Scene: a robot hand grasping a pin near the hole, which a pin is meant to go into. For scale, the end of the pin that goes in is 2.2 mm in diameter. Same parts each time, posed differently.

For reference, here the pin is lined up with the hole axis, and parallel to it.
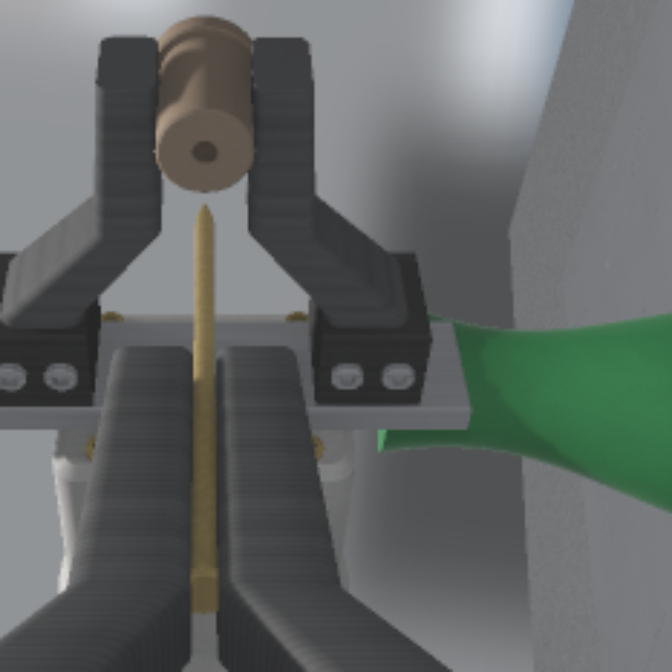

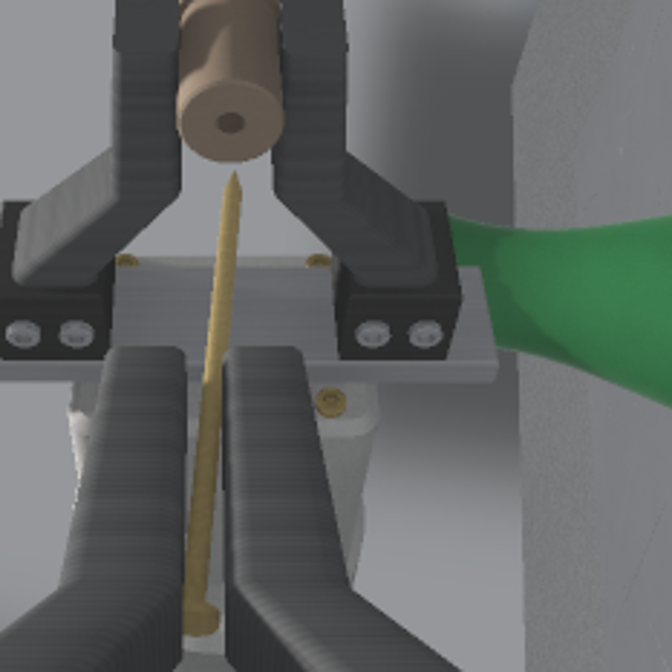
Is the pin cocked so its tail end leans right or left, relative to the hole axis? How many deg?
5 degrees left
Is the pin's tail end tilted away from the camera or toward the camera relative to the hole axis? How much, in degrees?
2 degrees away
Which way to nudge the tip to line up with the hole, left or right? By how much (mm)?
0.3 mm left
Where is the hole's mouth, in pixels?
[230, 124]

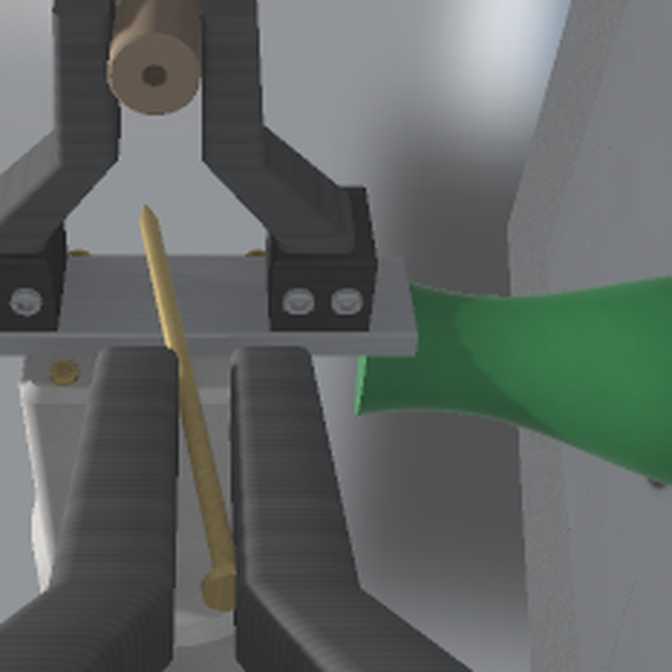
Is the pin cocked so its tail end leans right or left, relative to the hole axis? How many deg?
10 degrees right
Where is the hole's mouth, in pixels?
[154, 76]

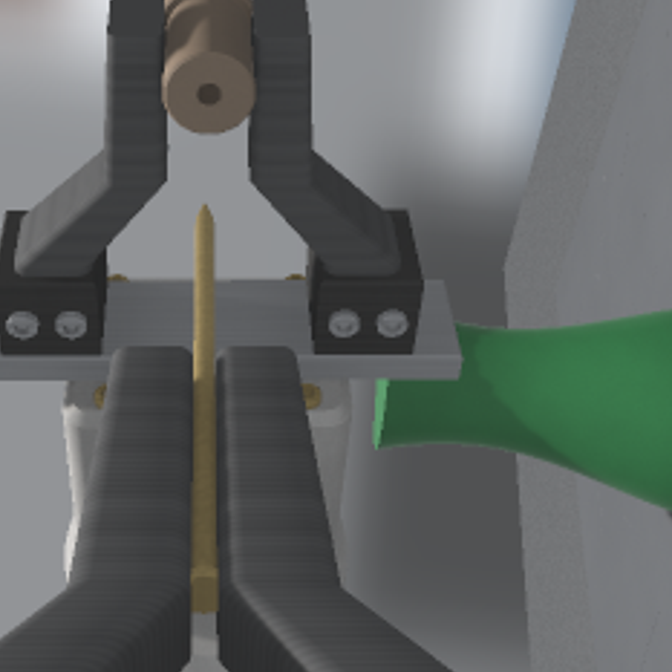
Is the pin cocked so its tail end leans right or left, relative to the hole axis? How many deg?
0 degrees
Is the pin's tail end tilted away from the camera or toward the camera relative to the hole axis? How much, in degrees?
2 degrees away
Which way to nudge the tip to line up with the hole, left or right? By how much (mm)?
0.8 mm right
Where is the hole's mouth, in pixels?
[209, 95]

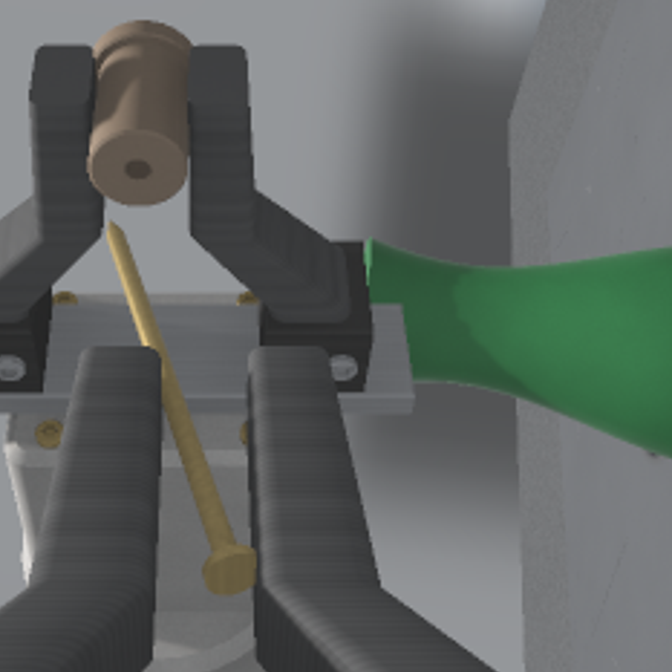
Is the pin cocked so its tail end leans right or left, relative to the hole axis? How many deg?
13 degrees right
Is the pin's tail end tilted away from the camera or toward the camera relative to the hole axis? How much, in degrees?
10 degrees toward
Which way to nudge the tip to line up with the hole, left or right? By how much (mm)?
2.9 mm right
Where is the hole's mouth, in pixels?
[137, 170]

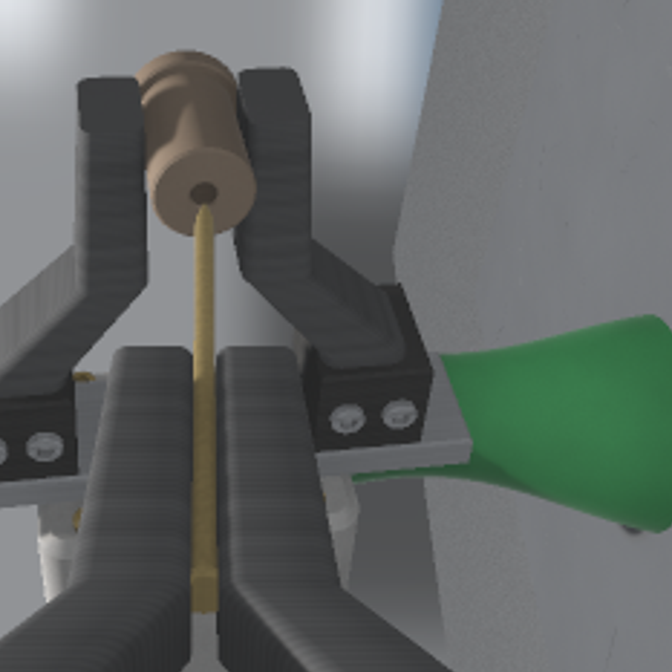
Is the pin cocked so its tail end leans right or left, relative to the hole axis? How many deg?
7 degrees left
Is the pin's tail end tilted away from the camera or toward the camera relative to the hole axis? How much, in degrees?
1 degree away
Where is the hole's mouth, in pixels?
[204, 195]

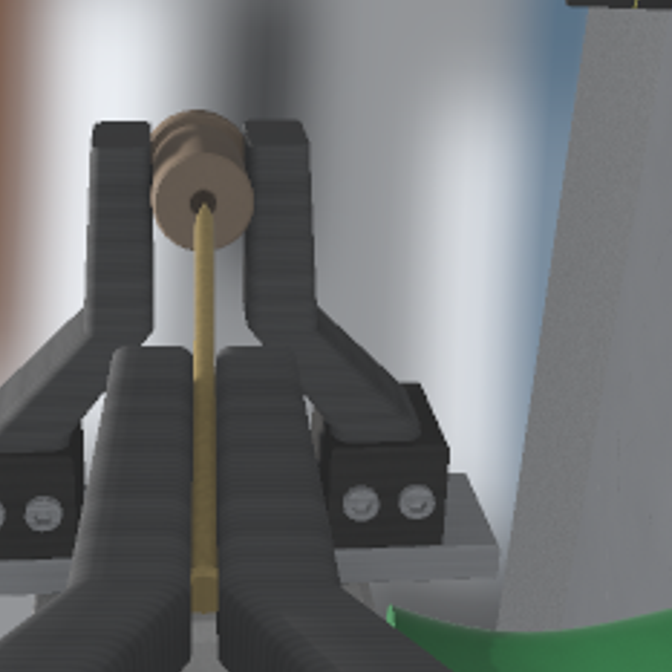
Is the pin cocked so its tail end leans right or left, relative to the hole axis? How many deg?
2 degrees left
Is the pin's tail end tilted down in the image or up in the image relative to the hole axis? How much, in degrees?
21 degrees down
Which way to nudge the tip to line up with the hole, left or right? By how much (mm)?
0.0 mm
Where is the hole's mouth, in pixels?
[203, 203]
